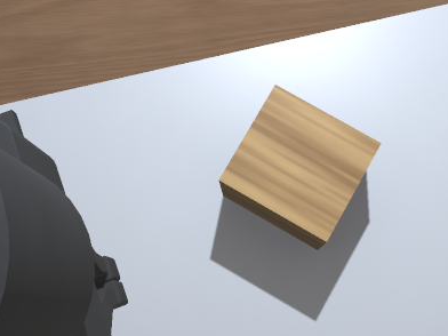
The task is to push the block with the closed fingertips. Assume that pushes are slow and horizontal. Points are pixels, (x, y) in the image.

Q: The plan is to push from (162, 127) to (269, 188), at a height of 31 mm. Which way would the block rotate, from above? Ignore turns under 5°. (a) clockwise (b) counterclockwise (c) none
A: b
